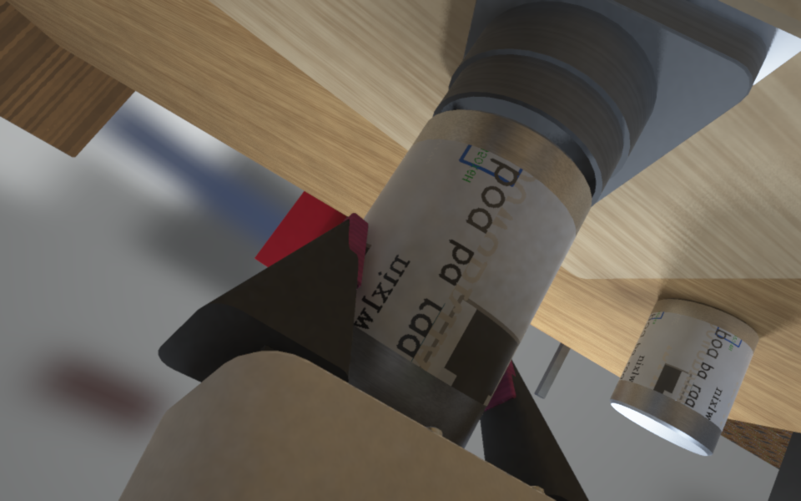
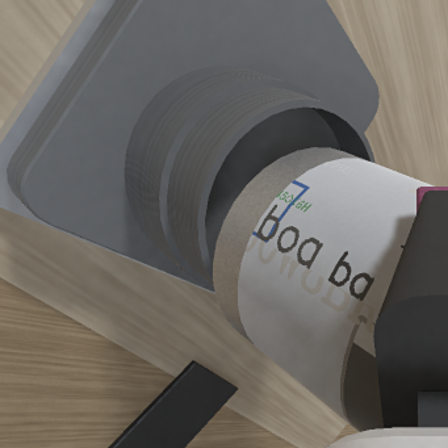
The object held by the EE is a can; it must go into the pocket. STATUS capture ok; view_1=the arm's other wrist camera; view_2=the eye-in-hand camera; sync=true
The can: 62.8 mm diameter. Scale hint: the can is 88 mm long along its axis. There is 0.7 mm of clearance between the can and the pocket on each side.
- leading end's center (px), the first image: [502, 171]
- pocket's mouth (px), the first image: [508, 162]
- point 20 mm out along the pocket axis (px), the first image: [482, 205]
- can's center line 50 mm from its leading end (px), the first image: [430, 293]
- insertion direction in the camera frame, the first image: [0.54, -0.82, 0.20]
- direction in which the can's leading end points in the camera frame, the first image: [0.52, -0.83, 0.19]
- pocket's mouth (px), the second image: [302, 216]
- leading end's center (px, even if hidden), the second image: [307, 251]
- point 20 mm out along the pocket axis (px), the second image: [345, 240]
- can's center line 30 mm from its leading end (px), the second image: [376, 292]
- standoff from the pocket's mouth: 9.3 mm
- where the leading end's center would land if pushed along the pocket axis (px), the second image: [288, 240]
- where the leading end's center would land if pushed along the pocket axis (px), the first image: [514, 151]
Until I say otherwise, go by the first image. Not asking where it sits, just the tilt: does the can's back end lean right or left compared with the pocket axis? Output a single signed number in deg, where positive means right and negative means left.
+1
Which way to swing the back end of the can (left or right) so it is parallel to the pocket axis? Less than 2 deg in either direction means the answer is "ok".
ok
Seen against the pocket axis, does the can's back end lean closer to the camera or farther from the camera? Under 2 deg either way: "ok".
ok
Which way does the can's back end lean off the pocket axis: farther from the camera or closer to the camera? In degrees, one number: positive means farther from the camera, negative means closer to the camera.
+1
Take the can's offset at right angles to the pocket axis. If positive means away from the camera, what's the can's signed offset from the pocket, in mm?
-8.8 mm
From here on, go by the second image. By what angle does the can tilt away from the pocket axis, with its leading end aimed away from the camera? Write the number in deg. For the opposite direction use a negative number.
+1
